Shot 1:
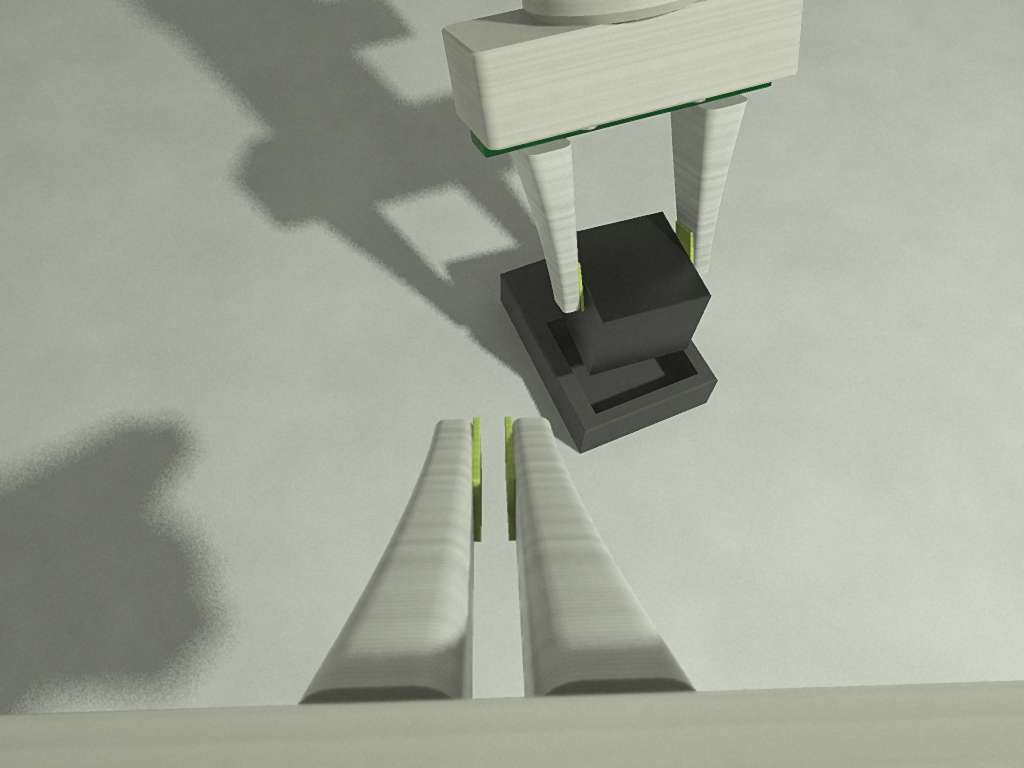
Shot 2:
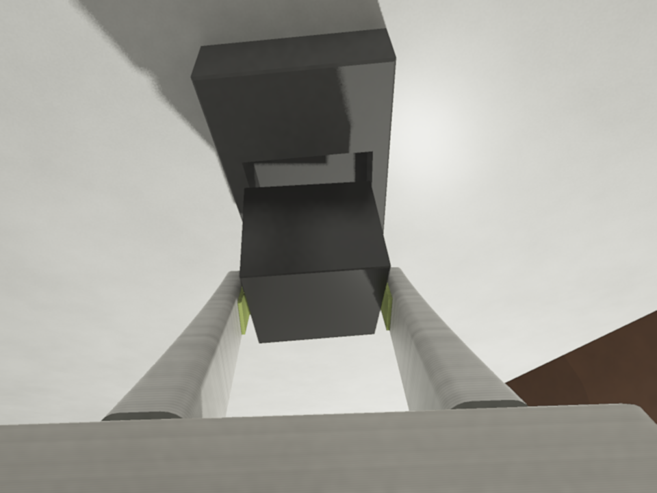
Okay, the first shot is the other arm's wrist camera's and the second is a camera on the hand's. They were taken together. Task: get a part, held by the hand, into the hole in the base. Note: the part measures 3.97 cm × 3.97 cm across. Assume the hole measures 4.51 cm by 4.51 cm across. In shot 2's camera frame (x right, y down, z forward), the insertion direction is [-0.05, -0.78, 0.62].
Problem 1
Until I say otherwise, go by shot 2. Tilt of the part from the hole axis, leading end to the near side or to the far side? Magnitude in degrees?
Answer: 0°
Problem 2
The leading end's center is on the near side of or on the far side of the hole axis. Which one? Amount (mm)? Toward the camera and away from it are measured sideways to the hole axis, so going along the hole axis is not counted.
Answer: Near side, 3.9 mm
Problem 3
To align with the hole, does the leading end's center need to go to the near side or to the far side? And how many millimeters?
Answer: Far side, 3.9 mm
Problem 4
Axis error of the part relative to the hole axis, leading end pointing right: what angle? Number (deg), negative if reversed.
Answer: -3
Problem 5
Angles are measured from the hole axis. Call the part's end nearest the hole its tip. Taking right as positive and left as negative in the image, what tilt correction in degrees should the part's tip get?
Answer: 3°
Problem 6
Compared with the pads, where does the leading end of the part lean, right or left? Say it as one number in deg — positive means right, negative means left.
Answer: -3
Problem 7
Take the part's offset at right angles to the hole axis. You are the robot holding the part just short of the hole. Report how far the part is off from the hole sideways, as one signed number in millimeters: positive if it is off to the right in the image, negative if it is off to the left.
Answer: -1.8 mm
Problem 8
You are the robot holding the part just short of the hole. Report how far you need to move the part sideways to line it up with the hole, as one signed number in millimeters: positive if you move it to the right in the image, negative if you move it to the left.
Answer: +1.8 mm
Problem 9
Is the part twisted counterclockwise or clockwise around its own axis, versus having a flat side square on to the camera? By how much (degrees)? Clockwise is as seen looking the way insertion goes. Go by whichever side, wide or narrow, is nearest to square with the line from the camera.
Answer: Clockwise, 2°
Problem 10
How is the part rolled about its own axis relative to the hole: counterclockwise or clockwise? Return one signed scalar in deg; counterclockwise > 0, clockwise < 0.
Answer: -5
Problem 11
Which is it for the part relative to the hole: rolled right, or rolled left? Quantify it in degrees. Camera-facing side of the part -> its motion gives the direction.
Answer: Right, 5°
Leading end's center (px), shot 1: (617, 320)
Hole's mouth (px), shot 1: (620, 347)
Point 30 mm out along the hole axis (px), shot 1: (631, 304)
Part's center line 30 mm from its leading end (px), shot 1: (632, 271)
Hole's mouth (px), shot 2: (313, 203)
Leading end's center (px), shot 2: (309, 225)
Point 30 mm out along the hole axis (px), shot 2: (315, 266)
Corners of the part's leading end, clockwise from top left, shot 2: (244, 187), (370, 180), (360, 256), (259, 262)
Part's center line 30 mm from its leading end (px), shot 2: (315, 298)
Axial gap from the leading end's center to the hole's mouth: 15.0 mm
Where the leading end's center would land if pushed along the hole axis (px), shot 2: (308, 196)
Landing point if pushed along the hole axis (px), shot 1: (613, 341)
